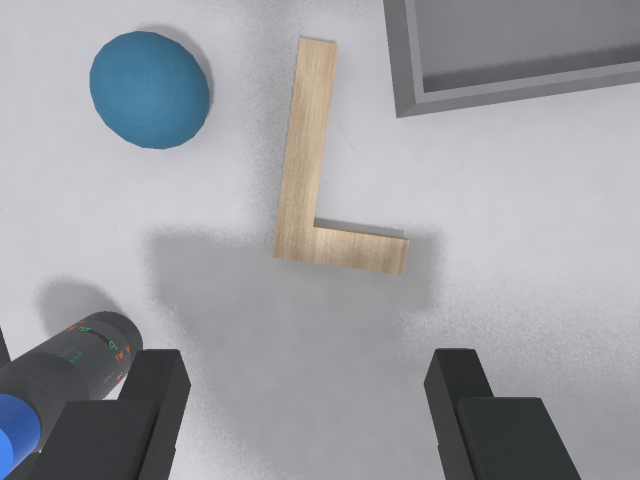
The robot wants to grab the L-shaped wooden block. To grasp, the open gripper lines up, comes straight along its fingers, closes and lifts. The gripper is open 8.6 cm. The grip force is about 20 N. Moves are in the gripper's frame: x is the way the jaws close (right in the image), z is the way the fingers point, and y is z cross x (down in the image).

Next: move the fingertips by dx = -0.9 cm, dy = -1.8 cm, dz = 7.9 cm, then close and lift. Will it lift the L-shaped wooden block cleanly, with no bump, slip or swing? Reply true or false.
false

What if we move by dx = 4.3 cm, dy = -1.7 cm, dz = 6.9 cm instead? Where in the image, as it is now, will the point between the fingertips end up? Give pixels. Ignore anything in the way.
[399, 215]

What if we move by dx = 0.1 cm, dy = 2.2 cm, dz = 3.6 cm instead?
[310, 323]
